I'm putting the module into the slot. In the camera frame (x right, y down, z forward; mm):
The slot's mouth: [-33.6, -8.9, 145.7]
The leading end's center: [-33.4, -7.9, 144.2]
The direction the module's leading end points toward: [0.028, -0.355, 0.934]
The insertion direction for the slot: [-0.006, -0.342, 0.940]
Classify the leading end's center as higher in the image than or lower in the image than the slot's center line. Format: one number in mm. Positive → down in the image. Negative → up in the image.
+0.4

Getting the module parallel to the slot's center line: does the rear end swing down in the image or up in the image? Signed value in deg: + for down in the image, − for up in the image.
-1

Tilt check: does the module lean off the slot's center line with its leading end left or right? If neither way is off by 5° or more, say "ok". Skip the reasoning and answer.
ok
